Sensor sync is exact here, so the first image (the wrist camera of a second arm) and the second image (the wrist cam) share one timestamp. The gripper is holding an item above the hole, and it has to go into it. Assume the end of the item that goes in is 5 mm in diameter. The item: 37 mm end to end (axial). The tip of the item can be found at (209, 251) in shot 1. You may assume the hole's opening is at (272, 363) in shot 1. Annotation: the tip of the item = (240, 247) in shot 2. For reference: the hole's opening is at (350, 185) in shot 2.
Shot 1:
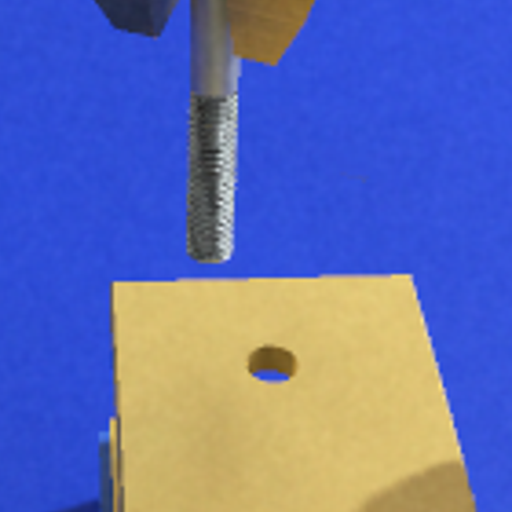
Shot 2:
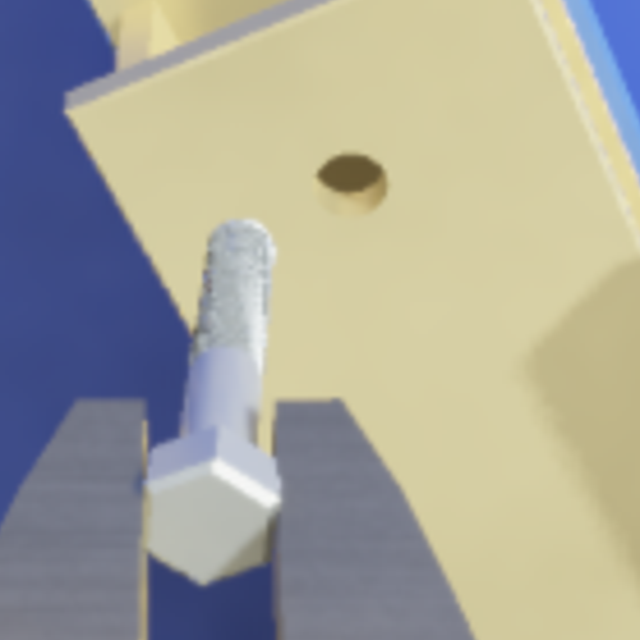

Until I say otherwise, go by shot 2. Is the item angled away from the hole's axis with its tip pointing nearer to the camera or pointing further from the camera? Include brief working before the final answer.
Tip at (240, 247)
30 mm back along its center line: (215, 462)
If it were straight, that would be at (237, 500)
The difference has a component of 37.1 px nearer to the camera
At about 12.82 px/mm, that's 37.1 / 12.82 = 2.9 mm
Its rear end leans asin(2.9 / 30) = 6° that way, so its tip points further from the camera
Answer: further
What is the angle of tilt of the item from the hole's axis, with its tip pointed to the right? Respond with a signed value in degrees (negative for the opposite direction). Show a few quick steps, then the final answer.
Tip at (240, 247)
30 mm back along its center line: (215, 462)
If it were straight, that would be at (237, 500)
The difference has a component of 20.1 px to the left
At about 16.27 px/mm, that's 20.1 / 16.27 = 1.2 mm
Its rear end leans asin(1.2 / 30) = 2° that way, so its tip points to the right
Answer: 2
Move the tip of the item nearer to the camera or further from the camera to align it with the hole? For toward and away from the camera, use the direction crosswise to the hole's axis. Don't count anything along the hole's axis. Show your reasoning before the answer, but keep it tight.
Shot 2: tip at (240, 247), hole at (350, 185)
Shot 1: tip at (209, 251), hole at (272, 363)
Let g be the gap along the axis, d the offset away from shot 2's camera, and s the offset to the right in shot 2
s ≈ -8.4 mm
In shot 2 it looks 3.9 mm out along the axis: 0.5 g + 0.86 d + 0.04 s = 3.9
In shot 1 it looks 11.1 mm out along the axis: 0.73 g - 0.67 d - 0.14 s = 11.1
Solving: g = 11.8 mm, d = -1.9 mm
Answer: further
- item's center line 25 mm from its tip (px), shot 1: (215, 35)
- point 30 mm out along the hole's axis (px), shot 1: (292, 135)
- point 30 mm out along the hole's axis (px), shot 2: (366, 410)
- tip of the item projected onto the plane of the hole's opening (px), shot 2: (241, 167)
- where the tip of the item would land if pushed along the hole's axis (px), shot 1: (204, 335)
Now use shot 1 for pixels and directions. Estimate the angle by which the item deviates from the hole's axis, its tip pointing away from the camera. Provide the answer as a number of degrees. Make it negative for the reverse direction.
-6
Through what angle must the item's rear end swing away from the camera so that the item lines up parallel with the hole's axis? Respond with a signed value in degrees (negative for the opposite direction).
-6
